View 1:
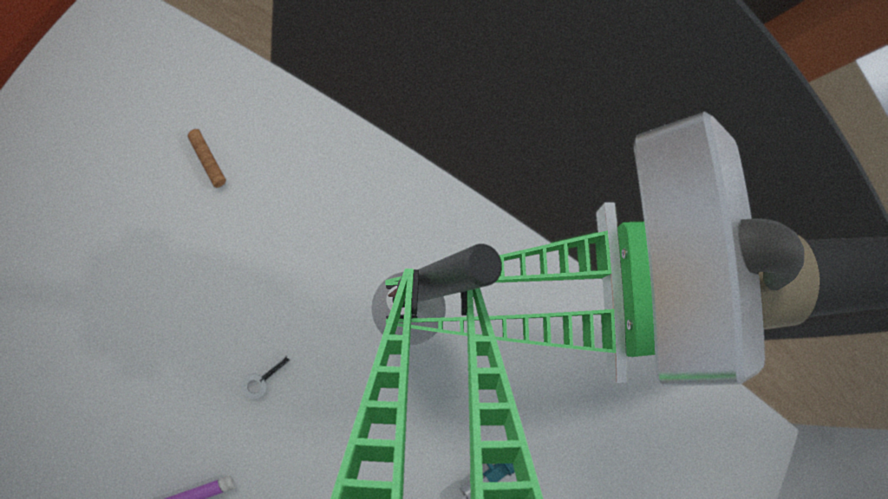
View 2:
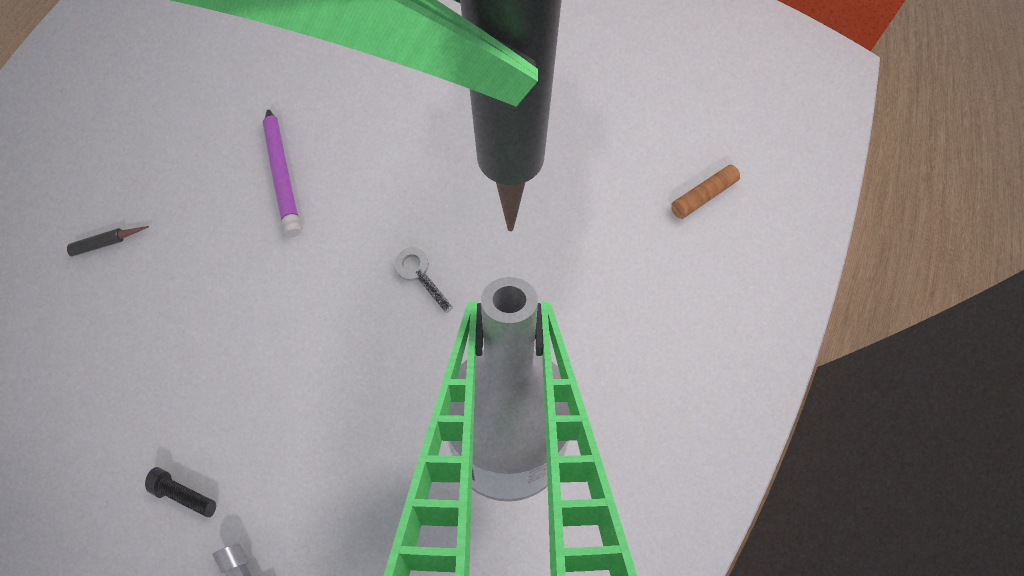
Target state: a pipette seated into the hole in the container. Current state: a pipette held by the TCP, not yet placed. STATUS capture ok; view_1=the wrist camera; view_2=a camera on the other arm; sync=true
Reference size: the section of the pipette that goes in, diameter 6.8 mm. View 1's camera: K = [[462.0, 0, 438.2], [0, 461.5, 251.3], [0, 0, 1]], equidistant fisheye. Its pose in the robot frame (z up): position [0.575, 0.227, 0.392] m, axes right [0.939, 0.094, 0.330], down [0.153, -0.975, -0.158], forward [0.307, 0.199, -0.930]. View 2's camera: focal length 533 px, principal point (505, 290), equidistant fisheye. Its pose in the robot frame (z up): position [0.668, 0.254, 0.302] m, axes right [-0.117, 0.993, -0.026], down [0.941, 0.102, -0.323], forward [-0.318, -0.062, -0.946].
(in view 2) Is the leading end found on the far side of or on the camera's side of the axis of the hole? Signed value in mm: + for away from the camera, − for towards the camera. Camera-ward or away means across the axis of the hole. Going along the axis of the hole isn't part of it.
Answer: +3.5
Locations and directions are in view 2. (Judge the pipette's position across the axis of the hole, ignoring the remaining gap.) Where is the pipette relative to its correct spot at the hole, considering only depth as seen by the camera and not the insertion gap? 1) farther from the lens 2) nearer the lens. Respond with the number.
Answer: 1
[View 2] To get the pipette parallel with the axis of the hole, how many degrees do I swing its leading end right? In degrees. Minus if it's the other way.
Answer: -0.2
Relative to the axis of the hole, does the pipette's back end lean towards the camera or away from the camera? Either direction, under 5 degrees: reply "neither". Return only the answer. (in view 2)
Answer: Towards
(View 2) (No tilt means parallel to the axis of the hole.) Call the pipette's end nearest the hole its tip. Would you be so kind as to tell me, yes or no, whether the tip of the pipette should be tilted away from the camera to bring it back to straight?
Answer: No
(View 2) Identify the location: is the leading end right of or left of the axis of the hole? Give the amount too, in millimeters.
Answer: Right, 0.1 mm
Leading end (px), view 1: (389, 295)
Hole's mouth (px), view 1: (400, 299)
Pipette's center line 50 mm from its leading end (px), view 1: (429, 282)
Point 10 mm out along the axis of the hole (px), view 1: (399, 297)
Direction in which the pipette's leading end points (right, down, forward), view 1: [-0.37, 0.18, 0.91]
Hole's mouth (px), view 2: (509, 299)
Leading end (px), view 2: (510, 228)
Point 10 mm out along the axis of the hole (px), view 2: (509, 273)
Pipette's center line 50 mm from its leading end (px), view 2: (510, 82)
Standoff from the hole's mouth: 21.0 mm
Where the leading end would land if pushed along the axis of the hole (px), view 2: (509, 288)
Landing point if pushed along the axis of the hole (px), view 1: (393, 299)
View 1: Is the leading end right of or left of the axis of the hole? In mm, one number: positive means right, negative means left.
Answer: -3.5
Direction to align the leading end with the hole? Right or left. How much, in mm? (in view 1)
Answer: Right, 3.5 mm
